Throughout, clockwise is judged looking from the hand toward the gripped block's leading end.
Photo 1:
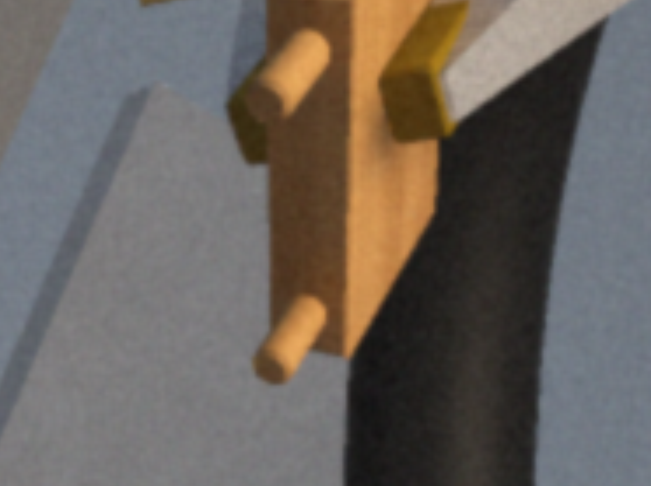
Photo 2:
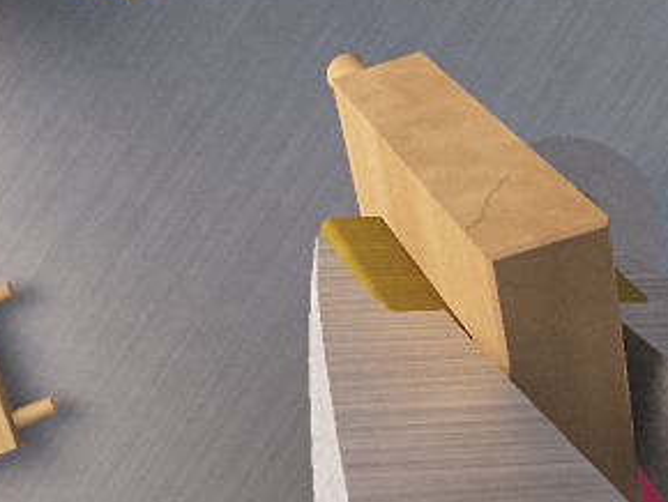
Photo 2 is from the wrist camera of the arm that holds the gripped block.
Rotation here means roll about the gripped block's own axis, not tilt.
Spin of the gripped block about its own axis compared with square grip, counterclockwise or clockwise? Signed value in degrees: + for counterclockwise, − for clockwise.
+17
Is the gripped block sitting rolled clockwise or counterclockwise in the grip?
counterclockwise
